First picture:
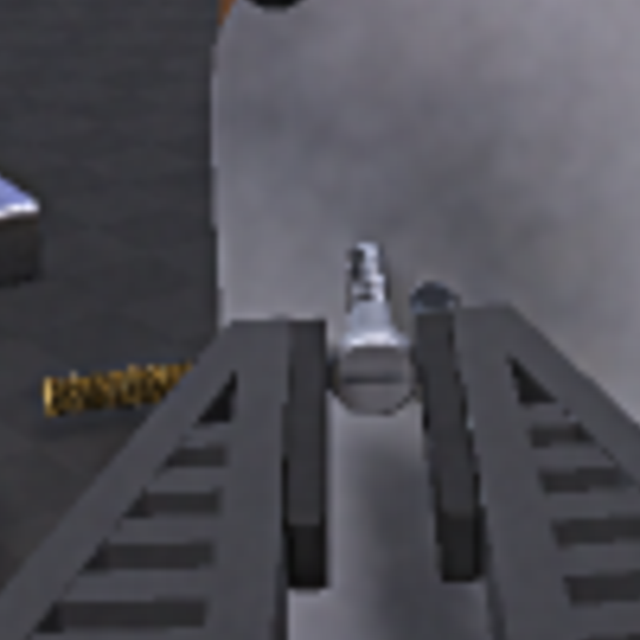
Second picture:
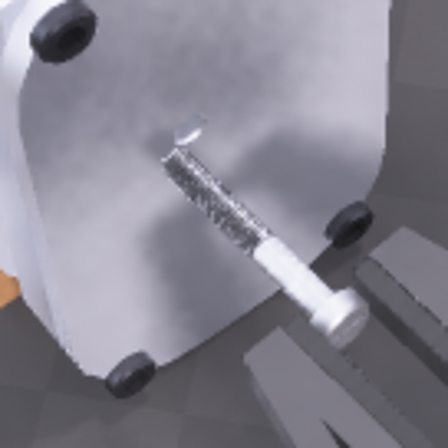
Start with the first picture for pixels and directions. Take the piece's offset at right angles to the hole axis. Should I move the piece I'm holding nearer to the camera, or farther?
I should move it farther.

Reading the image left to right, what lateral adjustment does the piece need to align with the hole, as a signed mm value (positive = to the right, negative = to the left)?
+5.3 mm

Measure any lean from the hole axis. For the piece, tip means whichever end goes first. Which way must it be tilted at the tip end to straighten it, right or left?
right

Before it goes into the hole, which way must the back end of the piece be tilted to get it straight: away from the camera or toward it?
The back end must be tilted 2° away from the camera.

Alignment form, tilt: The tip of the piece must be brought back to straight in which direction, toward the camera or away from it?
The tip must be brought back 2° toward the camera.
